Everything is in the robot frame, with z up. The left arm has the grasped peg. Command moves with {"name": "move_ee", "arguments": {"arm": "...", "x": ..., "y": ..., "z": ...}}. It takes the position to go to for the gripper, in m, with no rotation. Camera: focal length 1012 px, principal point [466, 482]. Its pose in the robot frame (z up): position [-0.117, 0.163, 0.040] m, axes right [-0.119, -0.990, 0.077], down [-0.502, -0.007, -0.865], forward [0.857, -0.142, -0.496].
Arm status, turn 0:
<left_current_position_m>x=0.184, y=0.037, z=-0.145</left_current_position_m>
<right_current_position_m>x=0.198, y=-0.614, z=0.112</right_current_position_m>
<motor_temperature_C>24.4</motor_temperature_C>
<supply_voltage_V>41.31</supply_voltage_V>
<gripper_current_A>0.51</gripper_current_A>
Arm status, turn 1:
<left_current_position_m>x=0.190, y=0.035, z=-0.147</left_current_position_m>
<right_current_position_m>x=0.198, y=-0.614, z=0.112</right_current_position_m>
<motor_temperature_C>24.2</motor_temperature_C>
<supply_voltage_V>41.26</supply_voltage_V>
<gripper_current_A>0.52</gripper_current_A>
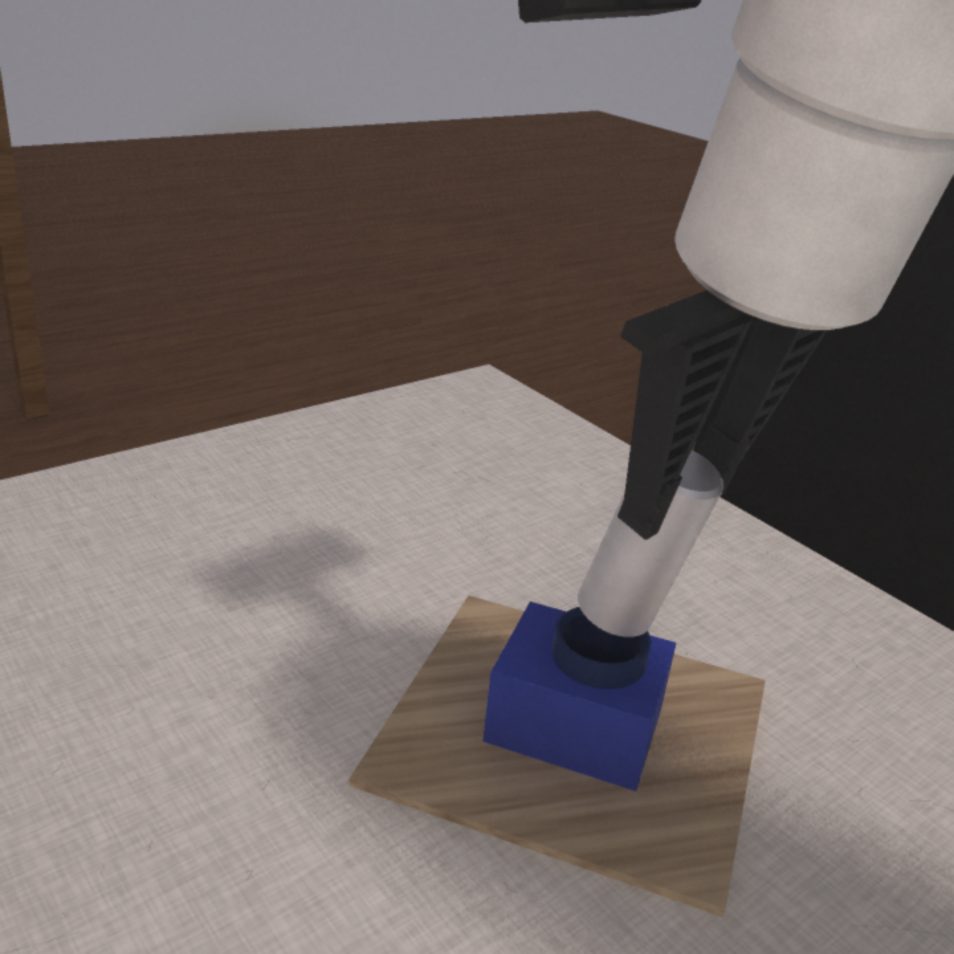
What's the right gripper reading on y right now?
-0.614
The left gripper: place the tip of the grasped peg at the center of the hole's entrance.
{"name": "move_ee", "arguments": {"arm": "left", "x": 0.187, "y": 0.038, "z": -0.157}}
